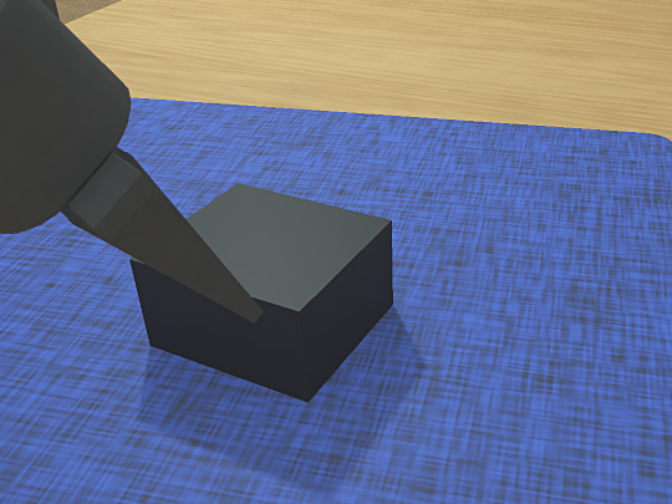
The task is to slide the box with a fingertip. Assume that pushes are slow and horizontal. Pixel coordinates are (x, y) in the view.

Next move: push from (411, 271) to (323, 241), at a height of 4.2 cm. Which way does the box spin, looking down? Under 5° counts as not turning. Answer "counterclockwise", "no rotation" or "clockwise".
counterclockwise

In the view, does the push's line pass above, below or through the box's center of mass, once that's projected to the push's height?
Above it

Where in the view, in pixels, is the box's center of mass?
(270, 283)
